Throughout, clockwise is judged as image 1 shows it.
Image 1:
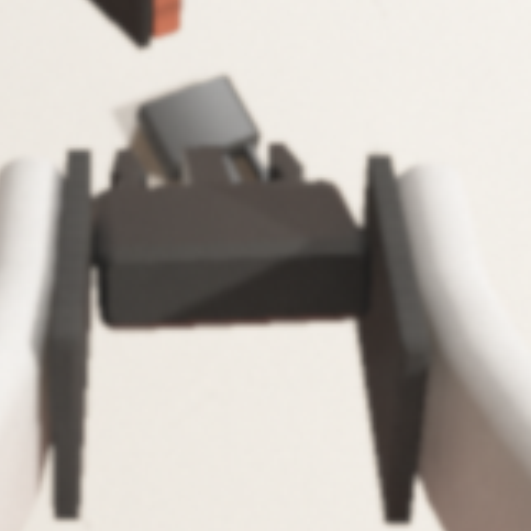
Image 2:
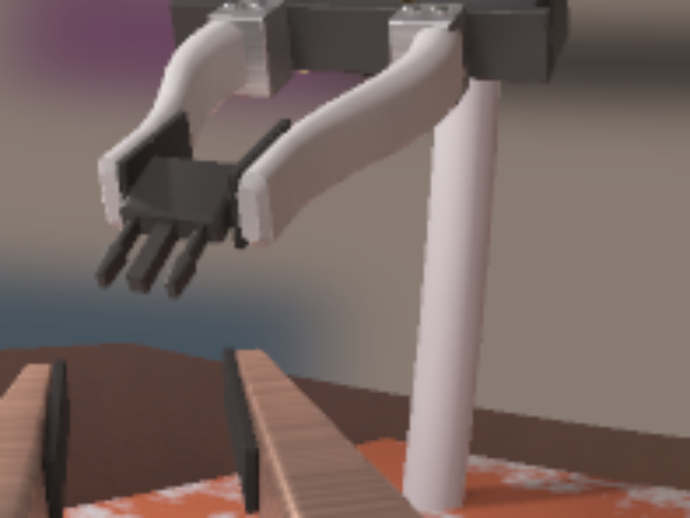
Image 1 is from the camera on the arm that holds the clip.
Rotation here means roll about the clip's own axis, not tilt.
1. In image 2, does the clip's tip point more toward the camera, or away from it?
toward
